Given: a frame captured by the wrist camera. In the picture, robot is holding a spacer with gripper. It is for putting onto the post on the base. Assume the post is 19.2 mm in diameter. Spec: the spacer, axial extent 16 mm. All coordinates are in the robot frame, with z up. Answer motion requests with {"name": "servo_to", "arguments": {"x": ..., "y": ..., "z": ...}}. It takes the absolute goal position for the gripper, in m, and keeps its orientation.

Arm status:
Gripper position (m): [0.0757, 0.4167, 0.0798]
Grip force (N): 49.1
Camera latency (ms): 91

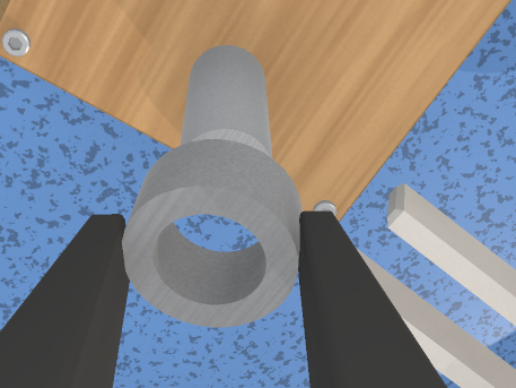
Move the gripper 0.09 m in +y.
{"name": "servo_to", "arguments": {"x": 0.0757, "y": 0.5067, "z": 0.0798}}
